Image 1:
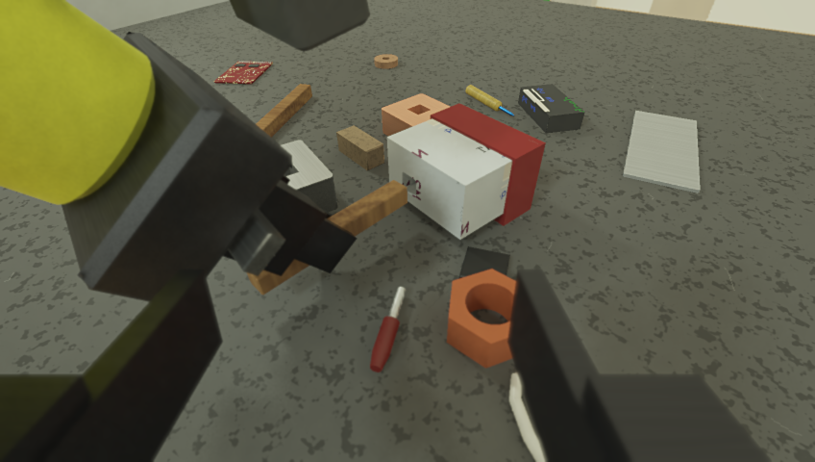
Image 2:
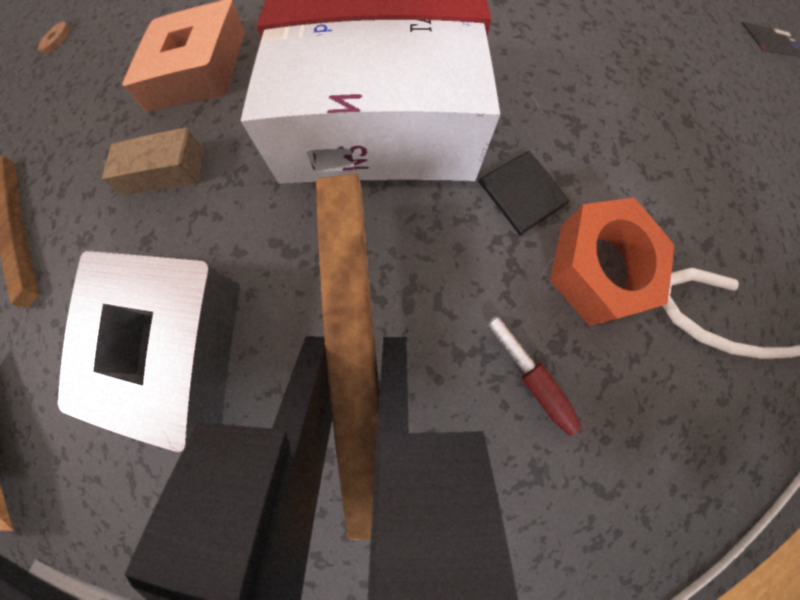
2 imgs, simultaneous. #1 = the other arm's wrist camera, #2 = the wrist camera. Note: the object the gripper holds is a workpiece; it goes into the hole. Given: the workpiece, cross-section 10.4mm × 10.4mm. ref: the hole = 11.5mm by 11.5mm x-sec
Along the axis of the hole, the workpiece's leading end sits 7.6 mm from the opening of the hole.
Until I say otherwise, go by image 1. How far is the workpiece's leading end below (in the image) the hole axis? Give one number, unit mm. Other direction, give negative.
1
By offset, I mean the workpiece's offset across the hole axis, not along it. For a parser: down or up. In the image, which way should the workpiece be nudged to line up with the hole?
up
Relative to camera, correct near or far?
Far
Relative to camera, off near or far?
Near
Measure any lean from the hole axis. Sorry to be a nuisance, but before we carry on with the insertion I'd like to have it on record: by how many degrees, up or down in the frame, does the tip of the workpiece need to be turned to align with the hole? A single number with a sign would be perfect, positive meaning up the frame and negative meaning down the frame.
-4°
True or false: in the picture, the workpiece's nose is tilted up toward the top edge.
True
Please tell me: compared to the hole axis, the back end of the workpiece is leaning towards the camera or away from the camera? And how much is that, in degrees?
4 degrees towards
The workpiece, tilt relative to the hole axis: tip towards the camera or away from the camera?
Away
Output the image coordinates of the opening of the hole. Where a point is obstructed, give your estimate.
(409, 184)
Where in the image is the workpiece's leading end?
(400, 191)
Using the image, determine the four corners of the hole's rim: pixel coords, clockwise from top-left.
(401, 170), (415, 180), (416, 198), (402, 188)
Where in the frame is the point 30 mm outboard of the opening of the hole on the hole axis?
(362, 207)
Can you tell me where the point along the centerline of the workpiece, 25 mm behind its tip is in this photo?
(363, 213)
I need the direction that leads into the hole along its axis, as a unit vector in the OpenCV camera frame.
[0.78, -0.43, 0.46]
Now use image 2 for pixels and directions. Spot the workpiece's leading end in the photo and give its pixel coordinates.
(339, 184)
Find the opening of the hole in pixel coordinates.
(331, 160)
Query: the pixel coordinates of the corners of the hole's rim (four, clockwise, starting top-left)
(305, 150), (350, 148), (355, 170), (314, 171)
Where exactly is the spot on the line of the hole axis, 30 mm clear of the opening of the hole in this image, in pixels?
(324, 271)
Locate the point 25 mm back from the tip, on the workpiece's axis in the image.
(345, 280)
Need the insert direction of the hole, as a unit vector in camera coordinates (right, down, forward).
[0.00, -0.98, 0.18]
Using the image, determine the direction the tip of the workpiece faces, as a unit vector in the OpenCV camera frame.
[-0.10, -0.98, 0.16]
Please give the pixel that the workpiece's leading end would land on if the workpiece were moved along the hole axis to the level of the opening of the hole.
(341, 158)
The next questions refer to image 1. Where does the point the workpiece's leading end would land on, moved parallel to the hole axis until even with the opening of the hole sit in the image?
(412, 185)
